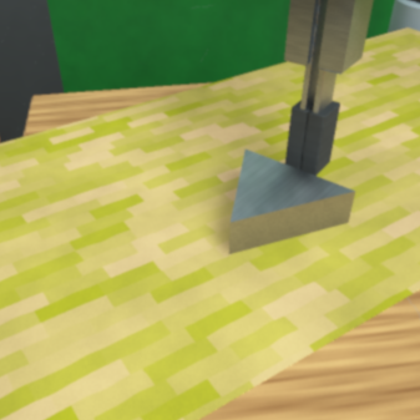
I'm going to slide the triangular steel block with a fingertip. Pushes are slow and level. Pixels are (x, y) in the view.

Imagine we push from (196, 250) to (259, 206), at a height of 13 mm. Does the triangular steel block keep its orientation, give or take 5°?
No.
